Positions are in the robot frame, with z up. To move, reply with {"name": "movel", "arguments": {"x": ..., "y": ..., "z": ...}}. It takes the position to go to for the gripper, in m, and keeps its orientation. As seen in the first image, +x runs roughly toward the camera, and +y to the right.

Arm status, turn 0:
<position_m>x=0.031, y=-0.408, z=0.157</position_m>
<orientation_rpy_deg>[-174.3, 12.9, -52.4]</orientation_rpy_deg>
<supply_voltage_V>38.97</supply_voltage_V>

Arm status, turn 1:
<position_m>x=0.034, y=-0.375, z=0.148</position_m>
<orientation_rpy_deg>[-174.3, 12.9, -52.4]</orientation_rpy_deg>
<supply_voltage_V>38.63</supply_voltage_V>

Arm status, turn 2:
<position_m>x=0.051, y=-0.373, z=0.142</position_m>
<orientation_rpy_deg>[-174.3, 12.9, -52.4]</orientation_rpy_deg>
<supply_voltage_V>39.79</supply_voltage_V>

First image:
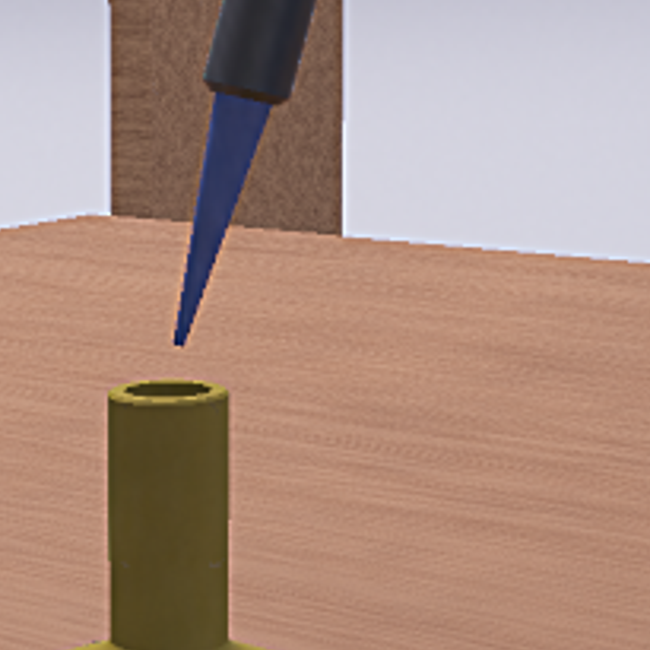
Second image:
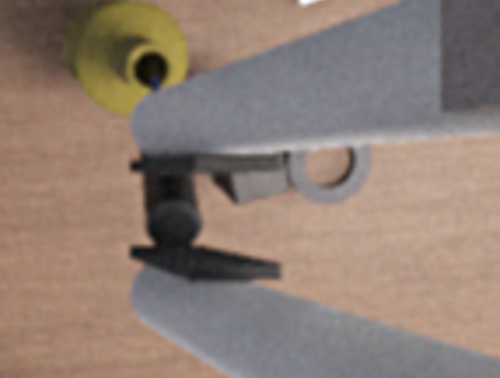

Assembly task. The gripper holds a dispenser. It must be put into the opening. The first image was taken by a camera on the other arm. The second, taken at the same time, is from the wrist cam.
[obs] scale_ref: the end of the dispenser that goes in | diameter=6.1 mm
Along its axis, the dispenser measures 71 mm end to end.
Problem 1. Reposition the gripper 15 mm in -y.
{"name": "movel", "arguments": {"x": 0.051, "y": -0.388, "z": 0.142}}
